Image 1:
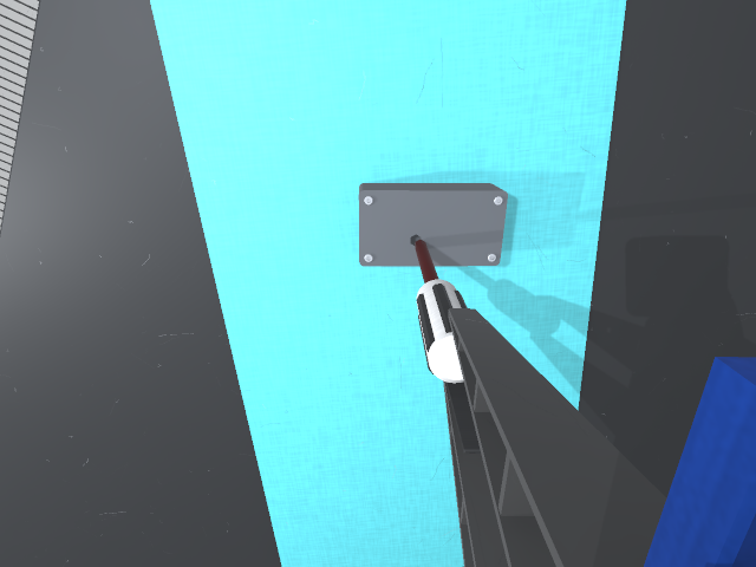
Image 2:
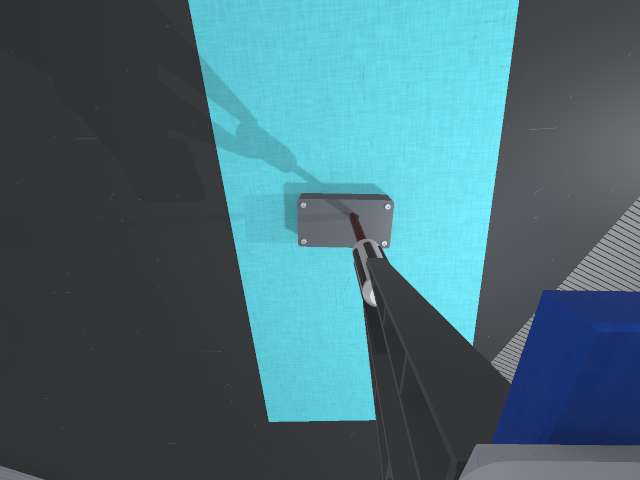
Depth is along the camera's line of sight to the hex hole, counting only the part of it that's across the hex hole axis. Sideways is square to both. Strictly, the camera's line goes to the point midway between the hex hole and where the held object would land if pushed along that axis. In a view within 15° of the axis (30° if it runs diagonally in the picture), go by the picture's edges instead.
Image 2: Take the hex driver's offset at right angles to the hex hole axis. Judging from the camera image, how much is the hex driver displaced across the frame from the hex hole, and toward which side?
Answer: 1.7 mm toward the left
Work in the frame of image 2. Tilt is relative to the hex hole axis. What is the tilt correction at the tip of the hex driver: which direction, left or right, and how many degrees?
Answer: Right, 2.0°
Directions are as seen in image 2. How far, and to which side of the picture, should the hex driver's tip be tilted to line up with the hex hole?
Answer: 2.0° to the right
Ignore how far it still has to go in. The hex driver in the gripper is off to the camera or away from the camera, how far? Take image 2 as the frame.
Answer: To the camera, 2.7 mm.
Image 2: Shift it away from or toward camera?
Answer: Away
